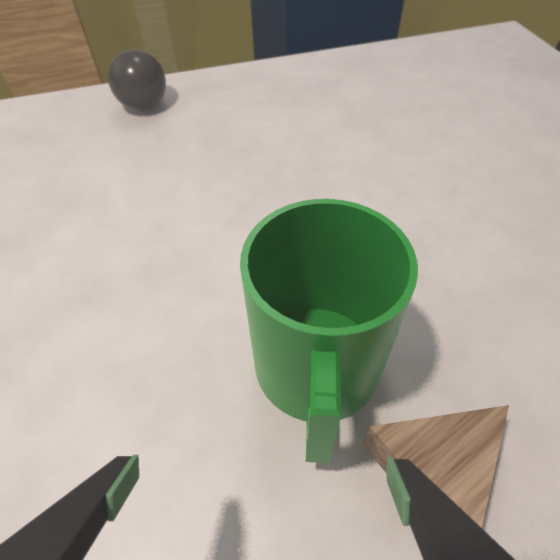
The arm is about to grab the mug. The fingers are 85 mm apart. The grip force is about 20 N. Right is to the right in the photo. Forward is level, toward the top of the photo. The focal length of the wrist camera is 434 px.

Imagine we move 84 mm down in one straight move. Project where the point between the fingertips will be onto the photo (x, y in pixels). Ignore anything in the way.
(271, 511)

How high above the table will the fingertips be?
12 mm

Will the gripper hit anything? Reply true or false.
false
